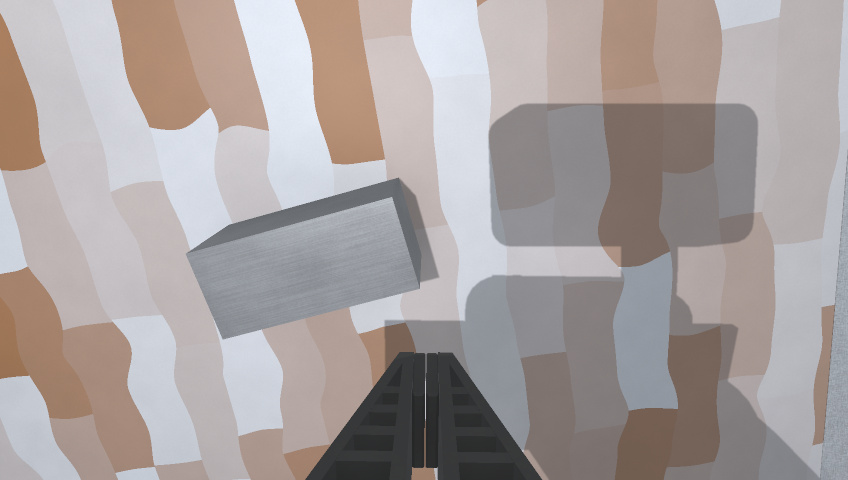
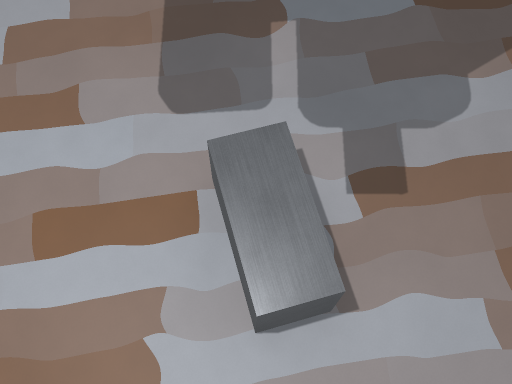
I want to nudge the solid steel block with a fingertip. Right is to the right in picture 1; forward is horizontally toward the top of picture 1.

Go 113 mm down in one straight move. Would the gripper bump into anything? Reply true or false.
false
